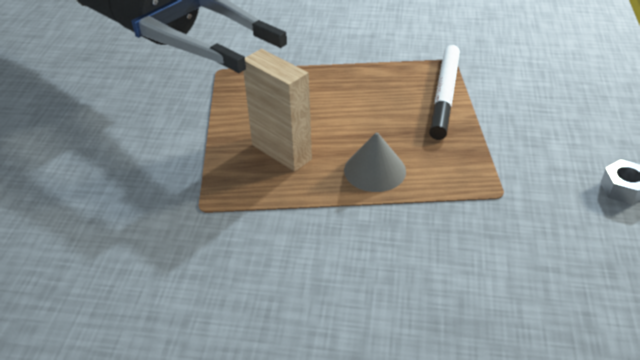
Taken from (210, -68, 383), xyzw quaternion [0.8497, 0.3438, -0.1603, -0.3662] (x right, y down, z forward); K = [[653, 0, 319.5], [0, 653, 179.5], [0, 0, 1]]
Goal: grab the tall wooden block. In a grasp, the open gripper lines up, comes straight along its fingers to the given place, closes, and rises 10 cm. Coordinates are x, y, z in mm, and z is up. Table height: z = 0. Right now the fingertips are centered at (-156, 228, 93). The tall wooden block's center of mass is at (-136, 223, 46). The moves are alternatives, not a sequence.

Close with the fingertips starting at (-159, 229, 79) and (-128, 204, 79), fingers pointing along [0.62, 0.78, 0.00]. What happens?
A finger hits the tall wooden block on the way in.

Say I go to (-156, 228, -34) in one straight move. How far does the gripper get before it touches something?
About 60 mm

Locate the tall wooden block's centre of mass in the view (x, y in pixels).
(278, 111)

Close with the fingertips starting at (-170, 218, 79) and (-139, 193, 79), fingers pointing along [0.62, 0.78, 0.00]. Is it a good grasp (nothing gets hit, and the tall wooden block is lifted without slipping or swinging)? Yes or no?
No

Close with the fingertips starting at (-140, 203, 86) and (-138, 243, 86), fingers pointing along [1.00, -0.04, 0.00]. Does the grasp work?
Yes.

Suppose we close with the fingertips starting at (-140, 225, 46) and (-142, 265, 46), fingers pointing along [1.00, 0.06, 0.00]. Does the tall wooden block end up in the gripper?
No.

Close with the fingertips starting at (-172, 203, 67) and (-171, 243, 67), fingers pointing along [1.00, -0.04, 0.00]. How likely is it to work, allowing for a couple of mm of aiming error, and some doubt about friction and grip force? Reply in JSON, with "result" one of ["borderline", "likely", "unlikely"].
{"result": "unlikely"}

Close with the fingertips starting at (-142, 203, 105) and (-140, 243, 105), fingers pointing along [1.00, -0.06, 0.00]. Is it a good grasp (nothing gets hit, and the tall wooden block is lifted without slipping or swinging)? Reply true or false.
false
